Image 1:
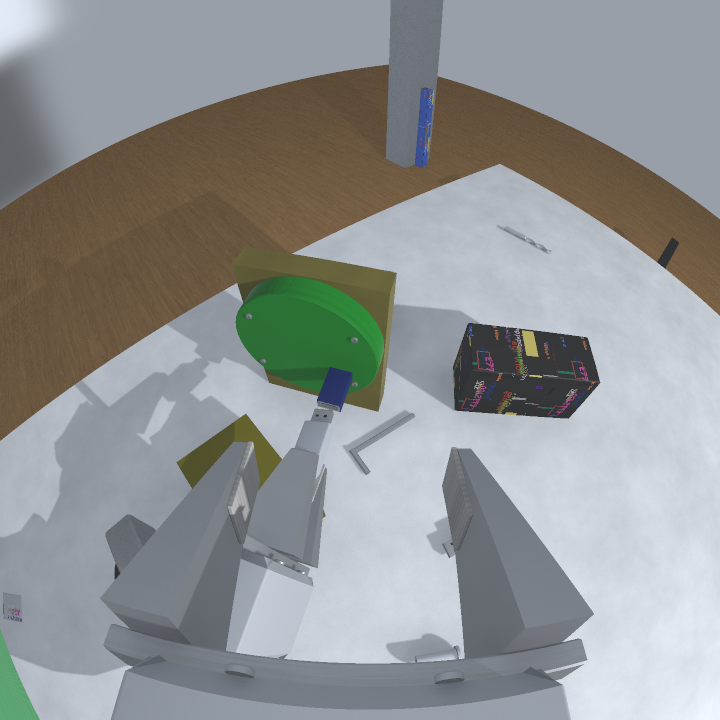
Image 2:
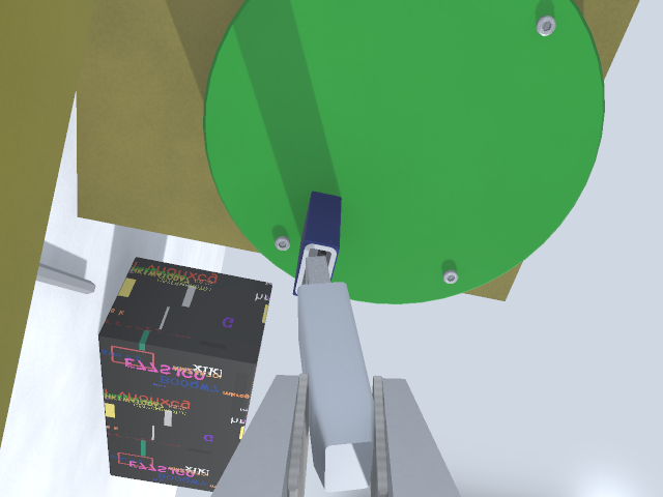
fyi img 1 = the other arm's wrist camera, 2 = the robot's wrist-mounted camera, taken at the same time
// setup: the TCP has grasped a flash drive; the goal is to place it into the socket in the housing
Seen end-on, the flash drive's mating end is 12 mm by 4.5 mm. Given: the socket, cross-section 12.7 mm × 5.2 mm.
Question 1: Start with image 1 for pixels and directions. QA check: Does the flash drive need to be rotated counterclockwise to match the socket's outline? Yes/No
No
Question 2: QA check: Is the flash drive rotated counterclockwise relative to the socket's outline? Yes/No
Yes
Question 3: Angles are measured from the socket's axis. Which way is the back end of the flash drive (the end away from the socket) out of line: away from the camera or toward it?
Toward it
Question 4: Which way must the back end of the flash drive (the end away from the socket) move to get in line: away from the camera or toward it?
Away from the camera
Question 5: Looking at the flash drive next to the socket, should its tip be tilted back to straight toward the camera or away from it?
Its tip should be tilted back toward the camera.
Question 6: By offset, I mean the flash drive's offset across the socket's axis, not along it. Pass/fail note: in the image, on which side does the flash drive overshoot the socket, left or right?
Left
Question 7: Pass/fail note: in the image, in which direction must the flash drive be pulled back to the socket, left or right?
Right
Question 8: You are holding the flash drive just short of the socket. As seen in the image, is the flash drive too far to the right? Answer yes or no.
No
